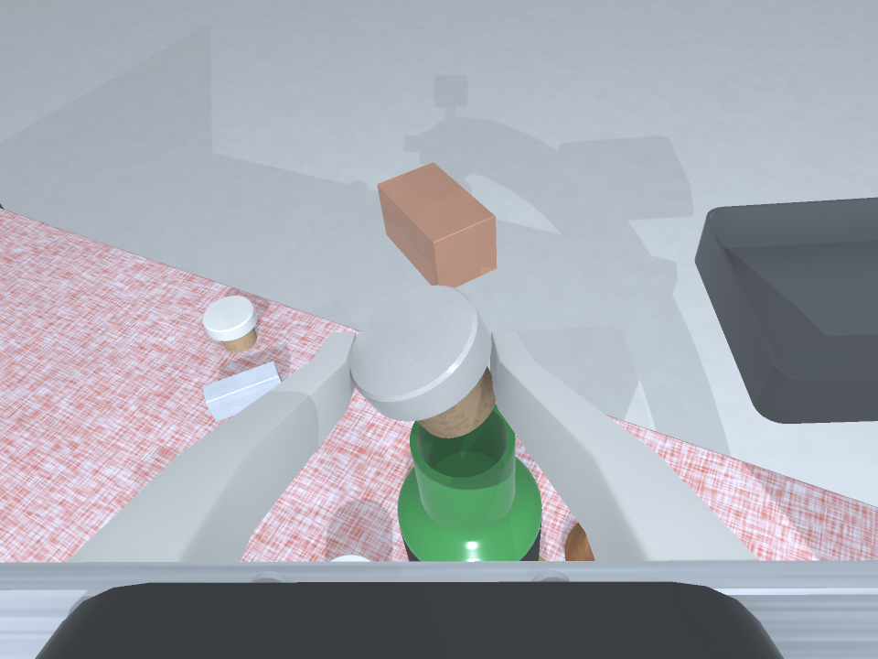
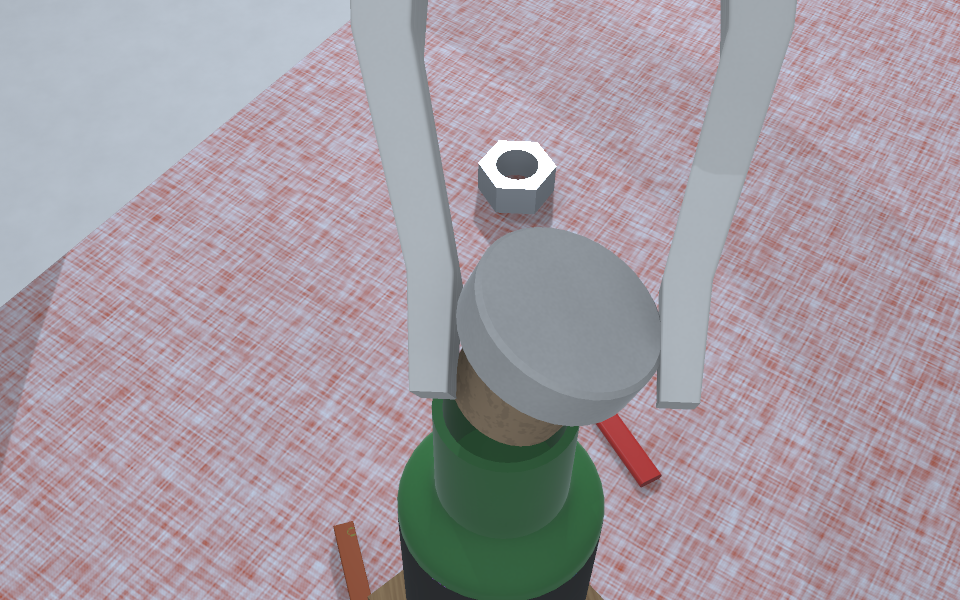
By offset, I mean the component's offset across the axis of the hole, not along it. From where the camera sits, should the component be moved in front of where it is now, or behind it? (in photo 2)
behind
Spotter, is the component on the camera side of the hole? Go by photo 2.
Yes
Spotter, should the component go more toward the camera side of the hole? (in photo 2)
No
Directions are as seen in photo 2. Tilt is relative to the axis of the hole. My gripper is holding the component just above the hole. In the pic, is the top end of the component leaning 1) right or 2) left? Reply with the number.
1
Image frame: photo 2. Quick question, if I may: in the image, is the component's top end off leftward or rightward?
It is off 21° rightward.
